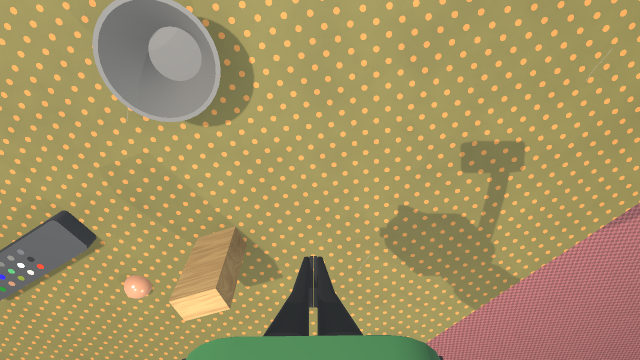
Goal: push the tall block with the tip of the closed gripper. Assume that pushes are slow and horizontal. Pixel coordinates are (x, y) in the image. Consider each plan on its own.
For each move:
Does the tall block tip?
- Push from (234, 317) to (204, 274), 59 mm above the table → Yes
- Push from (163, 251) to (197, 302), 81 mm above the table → Yes
